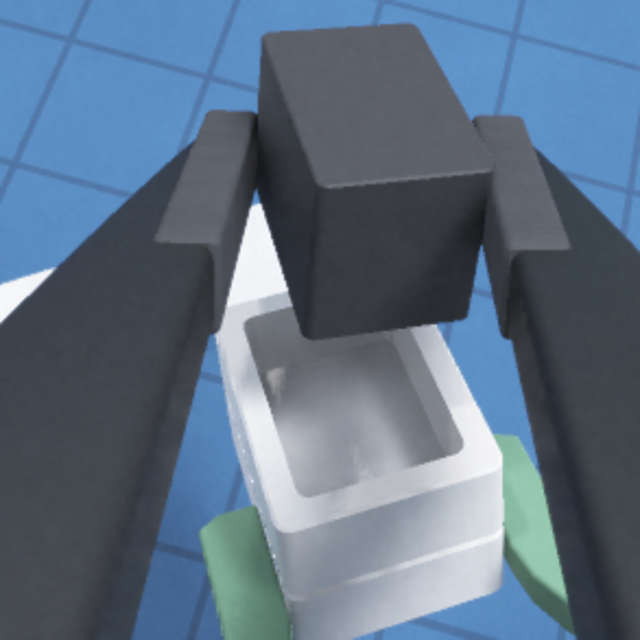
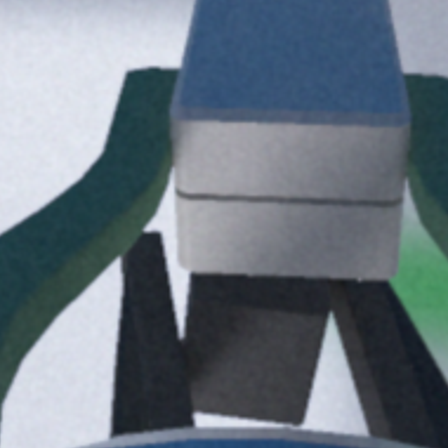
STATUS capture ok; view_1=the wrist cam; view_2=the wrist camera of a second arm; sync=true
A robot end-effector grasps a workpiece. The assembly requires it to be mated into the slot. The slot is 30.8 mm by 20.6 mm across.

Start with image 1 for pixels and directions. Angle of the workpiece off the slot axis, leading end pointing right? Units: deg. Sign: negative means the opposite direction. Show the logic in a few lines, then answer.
Leading end at (354, 244)
20 mm back along its center line: (370, 111)
If it were straight, that would be at (343, 110)
The difference has a component of 26.5 px right
At about 8.73 px/mm, that's 26.5 / 8.73 = 3.0 mm
Its rear end leans asin(3.0 / 20) = 9° that way, so its leading end points left
=> -9
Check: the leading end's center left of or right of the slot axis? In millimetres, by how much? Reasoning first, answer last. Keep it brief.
Leading end at (354, 244), slot at (347, 381)
Gap along the axis ≈ 16.2 mm
Pushed straight in, it lands at (363, 339)
Its miss has a component of 19.3 px right
Scale that way ≈ 7.85 px/mm
Offset = 19.3 / 7.85 = 2.5 mm
=> right, 2.5 mm
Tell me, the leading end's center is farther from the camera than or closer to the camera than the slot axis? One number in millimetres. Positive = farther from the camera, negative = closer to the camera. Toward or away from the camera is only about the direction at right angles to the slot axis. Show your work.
Image 1: leading end at (354, 244), slot at (347, 381)
Image 2: leading end at (262, 236), slot at (288, 179)
Let g be the gap along the axis, d the offset away from image 1's camera, and s the offset to the right in image 1
s ≈ 2.5 mm
In image 1 it looks 16.1 mm out along the axis: 0.69 g + 0.73 d - 0.01 s = 16.1
In image 2 it looks 8.8 mm out along the axis: 0.78 g - 0.61 d + 0.14 s = 8.8
Solving: g = 16.2 mm, d = 6.8 mm
=> +6.8
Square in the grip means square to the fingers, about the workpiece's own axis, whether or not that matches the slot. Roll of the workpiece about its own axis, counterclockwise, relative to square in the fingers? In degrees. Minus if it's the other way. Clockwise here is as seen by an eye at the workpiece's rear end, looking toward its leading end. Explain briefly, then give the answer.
Across its leading end, its midline runs from (275, 253) to (431, 235)
Square in the fingers, that would run from (273, 238) to (435, 250)
So it's rolled about 16° counterclockwise
=> +16
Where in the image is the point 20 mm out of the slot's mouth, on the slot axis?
(335, 259)
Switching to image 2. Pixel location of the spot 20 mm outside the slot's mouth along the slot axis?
(286, 285)
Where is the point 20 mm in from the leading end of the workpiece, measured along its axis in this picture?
(243, 333)
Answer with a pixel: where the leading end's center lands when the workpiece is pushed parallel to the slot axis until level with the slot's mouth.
(262, 152)
